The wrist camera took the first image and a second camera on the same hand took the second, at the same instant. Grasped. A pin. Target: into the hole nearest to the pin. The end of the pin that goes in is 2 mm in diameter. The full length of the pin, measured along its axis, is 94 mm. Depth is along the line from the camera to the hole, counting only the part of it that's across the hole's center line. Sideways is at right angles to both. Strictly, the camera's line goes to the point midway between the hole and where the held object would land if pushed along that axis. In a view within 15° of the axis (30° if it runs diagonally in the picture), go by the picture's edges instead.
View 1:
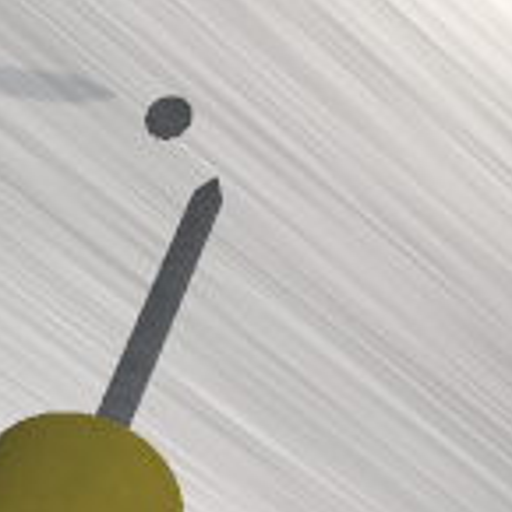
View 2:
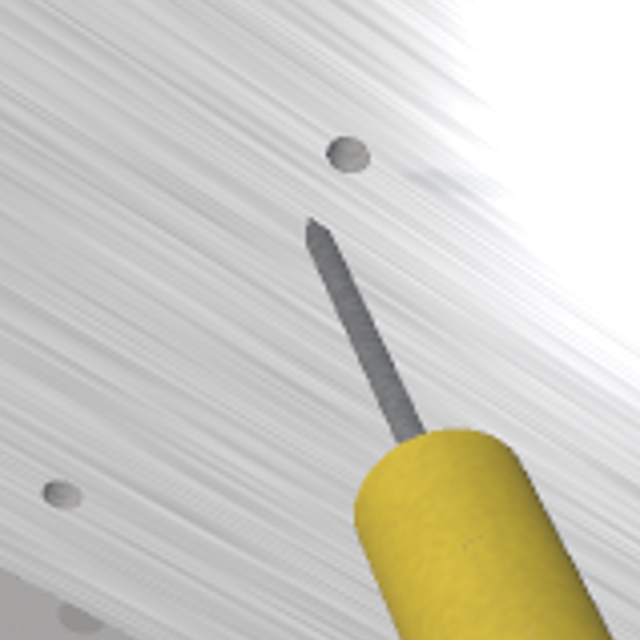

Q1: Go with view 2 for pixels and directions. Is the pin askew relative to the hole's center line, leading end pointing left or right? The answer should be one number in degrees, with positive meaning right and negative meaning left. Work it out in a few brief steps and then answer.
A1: Leading end at (309, 219)
30 mm back along its center line: (414, 444)
If it were straight, that would be at (230, 473)
The difference has a component of 167.3 px right
At about 16.28 px/mm, that's 167.3 / 16.28 = 10.3 mm
Its rear end leans asin(10.3 / 30) = 20° that way, so its leading end points left
Answer: -20
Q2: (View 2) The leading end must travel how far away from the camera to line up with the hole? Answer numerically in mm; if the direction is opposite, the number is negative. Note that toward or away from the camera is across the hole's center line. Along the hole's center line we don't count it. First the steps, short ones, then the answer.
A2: View 2: leading end at (309, 219), hole at (348, 155)
View 1: leading end at (216, 178), hole at (168, 117)
Let g be the gap along the axis, d the offset away from view 2's camera, and s the offset to the right in view 2
s ≈ -1.3 mm
In view 2 it looks 5.3 mm out along the axis: 0.53 g + 0.85 d + 0.01 s = 5.3
In view 1 it looks 4.8 mm out along the axis: 0.47 g - 0.61 d - 0.63 s = 4.8
Solving: g = 9.2 mm, d = 0.5 mm
Answer: -0.5
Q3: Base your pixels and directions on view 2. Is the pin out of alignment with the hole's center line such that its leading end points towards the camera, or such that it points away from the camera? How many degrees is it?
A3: Away, 9°
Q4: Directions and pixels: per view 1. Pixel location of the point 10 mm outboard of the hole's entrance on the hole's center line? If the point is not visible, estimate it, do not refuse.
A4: (196, 185)
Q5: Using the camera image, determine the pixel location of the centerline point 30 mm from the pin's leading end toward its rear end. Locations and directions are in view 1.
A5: (108, 431)
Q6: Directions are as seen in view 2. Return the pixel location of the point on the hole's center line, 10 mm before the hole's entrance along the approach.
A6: (327, 225)
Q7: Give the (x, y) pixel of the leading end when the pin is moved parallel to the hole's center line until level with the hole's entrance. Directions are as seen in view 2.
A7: (329, 155)
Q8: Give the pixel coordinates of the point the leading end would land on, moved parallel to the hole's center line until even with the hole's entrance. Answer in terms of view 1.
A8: (190, 116)
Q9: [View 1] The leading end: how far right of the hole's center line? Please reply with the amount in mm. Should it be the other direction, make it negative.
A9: +1.3
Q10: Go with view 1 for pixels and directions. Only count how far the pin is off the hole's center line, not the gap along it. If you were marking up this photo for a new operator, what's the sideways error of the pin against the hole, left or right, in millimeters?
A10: Right, 1.3 mm
